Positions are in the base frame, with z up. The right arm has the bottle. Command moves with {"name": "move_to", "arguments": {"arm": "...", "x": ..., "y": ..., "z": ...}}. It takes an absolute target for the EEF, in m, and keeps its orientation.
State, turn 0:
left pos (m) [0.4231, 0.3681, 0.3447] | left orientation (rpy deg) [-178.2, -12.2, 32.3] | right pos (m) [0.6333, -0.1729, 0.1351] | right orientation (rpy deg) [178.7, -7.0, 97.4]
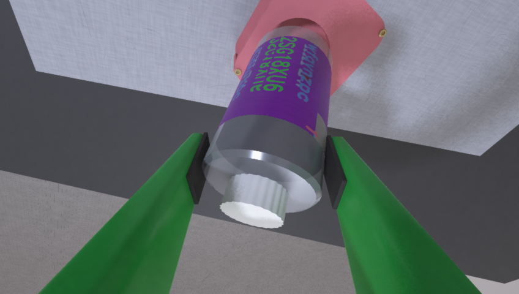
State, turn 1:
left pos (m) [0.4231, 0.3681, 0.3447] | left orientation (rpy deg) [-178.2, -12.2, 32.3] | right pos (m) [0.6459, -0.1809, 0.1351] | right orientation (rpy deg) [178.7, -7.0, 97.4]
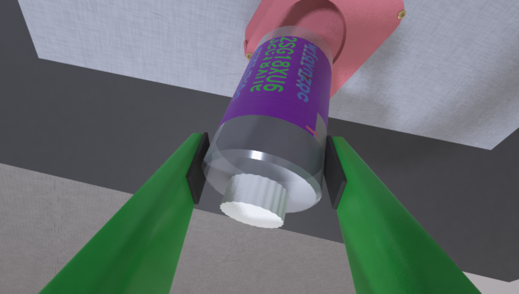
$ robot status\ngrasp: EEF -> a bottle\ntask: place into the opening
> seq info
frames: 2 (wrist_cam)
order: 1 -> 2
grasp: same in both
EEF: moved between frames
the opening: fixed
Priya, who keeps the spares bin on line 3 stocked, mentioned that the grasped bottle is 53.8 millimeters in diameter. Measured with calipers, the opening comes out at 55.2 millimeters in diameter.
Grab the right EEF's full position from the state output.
[0.6459, -0.1809, 0.1351]
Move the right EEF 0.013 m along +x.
{"name": "move_to", "arguments": {"arm": "right", "x": 0.6589, "y": -0.1809, "z": 0.1351}}
